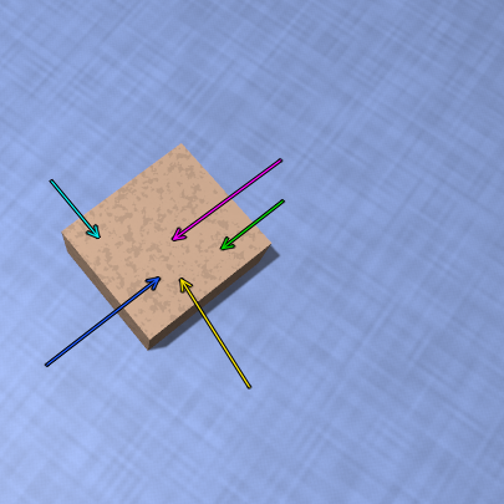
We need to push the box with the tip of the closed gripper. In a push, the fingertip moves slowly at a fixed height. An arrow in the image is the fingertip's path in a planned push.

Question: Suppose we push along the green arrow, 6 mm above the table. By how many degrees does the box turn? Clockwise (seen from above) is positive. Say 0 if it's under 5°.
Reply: 11
